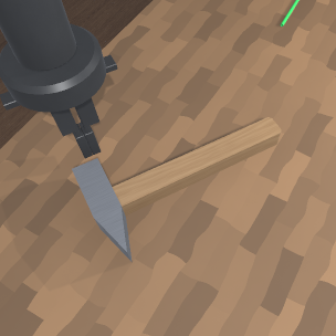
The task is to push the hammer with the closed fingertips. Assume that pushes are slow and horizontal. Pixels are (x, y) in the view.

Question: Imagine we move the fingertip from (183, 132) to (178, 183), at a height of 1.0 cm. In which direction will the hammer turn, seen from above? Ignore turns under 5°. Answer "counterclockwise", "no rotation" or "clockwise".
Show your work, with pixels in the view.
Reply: In the view, it goes mostly down.
The center of mass is at (114, 198).
The push's line passes right of the center of mass.
Pushing down, right of the center of mass, turns it clockwise.
Answer: clockwise
